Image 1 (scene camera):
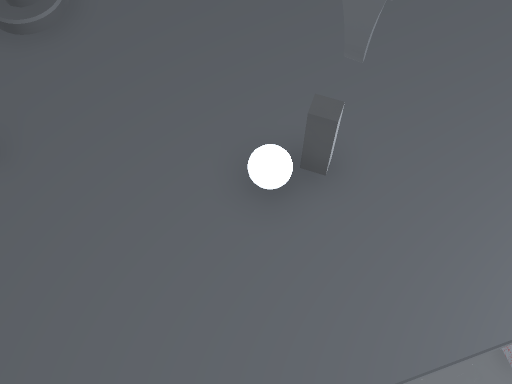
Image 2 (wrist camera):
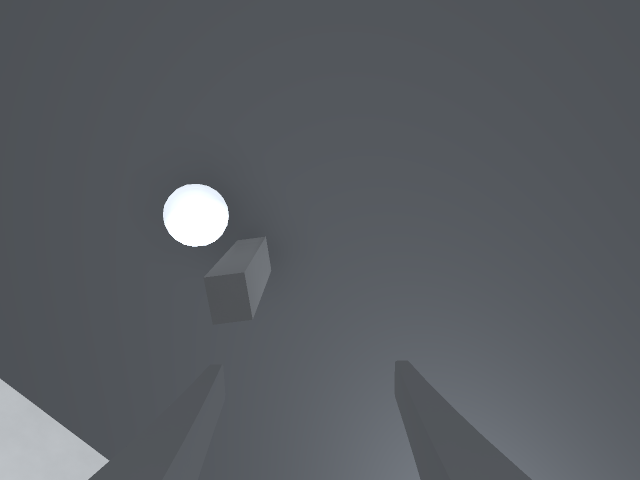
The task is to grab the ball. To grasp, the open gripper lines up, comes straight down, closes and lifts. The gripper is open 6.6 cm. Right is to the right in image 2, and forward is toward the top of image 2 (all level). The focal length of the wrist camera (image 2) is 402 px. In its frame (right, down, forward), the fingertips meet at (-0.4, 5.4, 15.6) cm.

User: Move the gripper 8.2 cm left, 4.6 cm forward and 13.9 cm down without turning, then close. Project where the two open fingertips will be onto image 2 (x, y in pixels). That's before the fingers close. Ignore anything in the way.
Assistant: (147, 212) and (242, 210)

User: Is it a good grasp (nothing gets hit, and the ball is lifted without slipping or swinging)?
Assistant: Yes.
